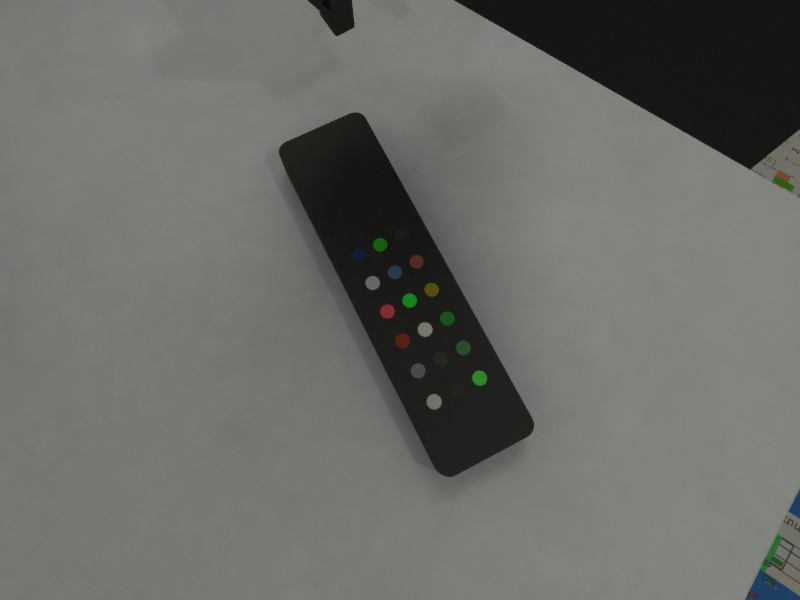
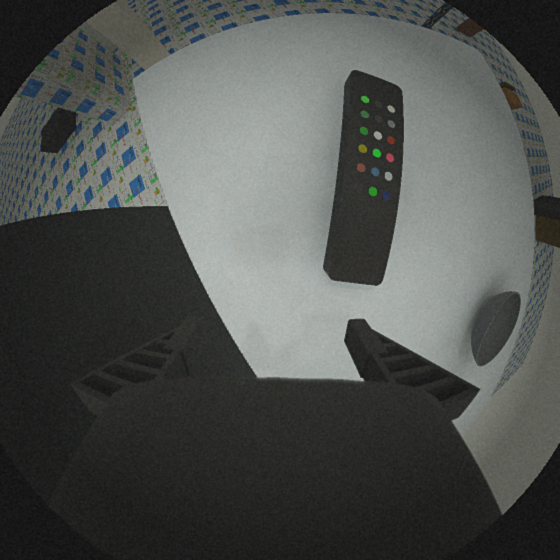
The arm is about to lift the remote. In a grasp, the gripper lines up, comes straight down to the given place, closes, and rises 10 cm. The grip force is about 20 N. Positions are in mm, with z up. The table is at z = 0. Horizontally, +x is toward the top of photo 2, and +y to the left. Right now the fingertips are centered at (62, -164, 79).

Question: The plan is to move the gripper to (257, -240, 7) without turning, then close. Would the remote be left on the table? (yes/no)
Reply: yes

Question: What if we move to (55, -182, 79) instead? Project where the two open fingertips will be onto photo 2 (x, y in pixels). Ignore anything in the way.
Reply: (241, 341) and (373, 339)

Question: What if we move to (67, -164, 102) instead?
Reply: (187, 347) and (363, 350)
